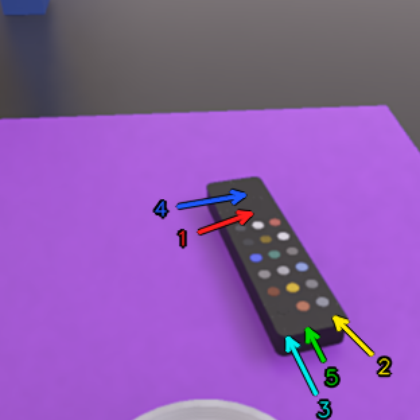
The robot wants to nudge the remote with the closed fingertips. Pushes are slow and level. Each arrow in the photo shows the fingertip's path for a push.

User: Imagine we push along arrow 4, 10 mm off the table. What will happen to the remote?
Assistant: It slides, and turns clockwise by about 20° (seen from above).
